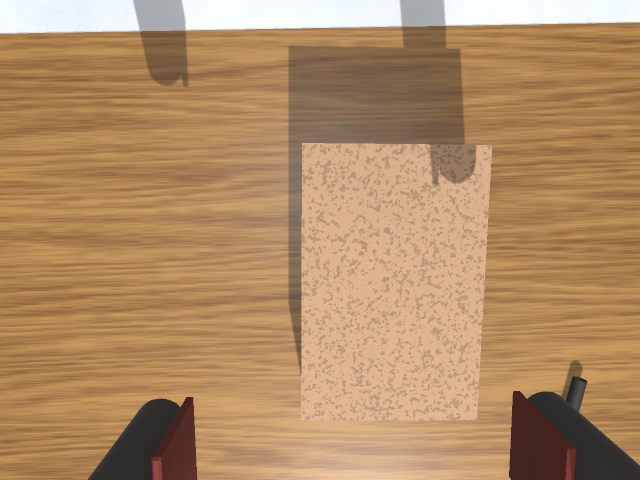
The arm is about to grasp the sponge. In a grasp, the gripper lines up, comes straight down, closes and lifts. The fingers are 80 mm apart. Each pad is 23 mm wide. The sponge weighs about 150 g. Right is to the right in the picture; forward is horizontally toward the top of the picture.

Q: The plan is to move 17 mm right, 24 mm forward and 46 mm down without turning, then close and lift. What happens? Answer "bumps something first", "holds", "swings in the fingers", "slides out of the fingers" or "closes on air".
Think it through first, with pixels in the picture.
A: Open fingertips: [277, 299] and [507, 295]
Their height above the table: 36 mm
Way in: clear.
Between the pads: nothing. They close 7 mm short of it.
Answer: closes on air

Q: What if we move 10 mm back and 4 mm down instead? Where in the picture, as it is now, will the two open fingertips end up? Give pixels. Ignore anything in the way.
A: [201, 466] and [501, 459]
